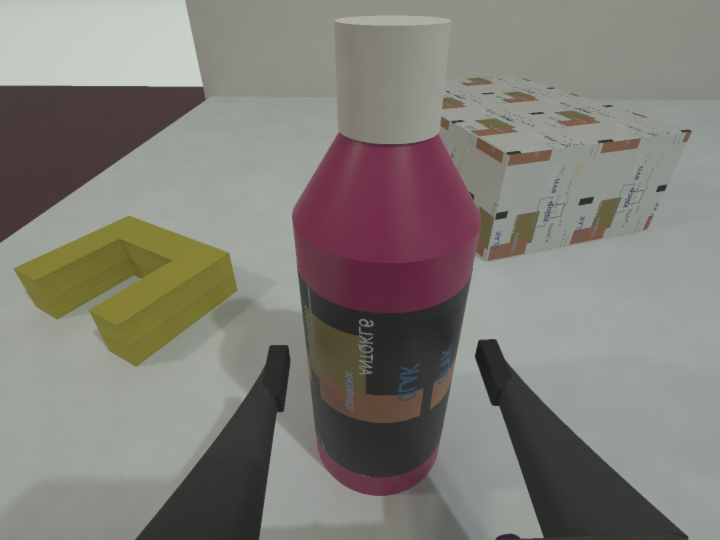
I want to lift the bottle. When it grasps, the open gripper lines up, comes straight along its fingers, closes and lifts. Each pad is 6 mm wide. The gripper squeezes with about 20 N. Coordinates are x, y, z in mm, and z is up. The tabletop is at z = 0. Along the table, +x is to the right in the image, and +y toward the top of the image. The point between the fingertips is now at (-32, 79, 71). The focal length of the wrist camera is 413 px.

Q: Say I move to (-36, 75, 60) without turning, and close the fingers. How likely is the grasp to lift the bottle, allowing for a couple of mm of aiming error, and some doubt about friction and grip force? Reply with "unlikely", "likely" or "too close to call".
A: too close to call
